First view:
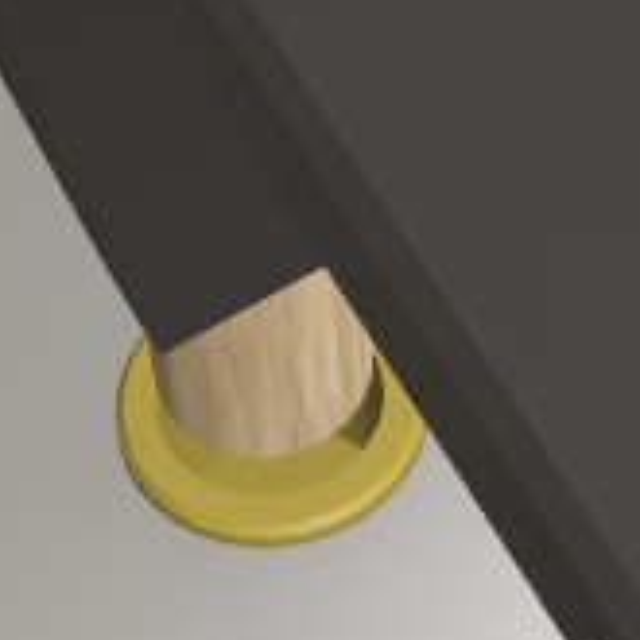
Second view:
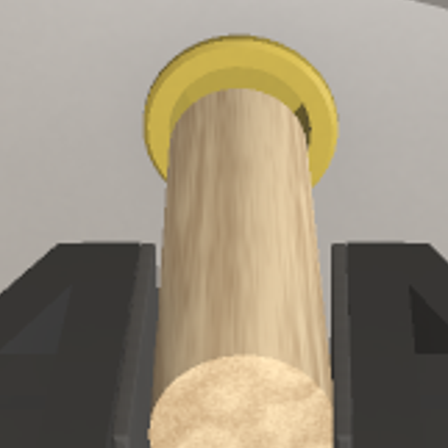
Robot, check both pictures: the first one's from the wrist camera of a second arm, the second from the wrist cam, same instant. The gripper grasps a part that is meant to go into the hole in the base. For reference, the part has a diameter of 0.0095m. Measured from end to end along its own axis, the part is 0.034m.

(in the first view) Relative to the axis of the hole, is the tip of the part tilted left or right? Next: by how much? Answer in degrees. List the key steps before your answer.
Tip at (263, 360)
10 mm back along its center line: (247, 237)
If it were straight, that would be at (240, 228)
The difference has a component of 5.5 px right
At about 24.63 px/mm, that's 5.5 / 24.63 = 0.2 mm
Its rear end leans asin(0.2 / 10) = 1° that way, so its tip points left
=> Left, 1 deg
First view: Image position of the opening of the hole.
(270, 397)
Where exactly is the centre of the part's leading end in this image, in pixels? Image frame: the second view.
(238, 151)
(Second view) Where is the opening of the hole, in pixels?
(240, 132)
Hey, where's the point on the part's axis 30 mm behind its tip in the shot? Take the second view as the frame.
(242, 393)
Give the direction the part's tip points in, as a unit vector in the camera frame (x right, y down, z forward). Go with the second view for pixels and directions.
[-0.05, -0.46, 0.88]
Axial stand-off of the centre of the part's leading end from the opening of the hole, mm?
3.1 mm
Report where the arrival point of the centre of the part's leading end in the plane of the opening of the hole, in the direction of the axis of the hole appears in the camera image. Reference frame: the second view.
(240, 132)
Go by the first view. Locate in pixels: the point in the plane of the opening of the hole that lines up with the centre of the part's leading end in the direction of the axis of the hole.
(269, 397)
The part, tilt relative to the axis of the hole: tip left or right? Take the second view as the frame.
Left
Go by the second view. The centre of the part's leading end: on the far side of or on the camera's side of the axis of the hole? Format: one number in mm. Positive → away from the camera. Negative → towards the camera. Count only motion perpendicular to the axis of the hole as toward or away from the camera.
0.0
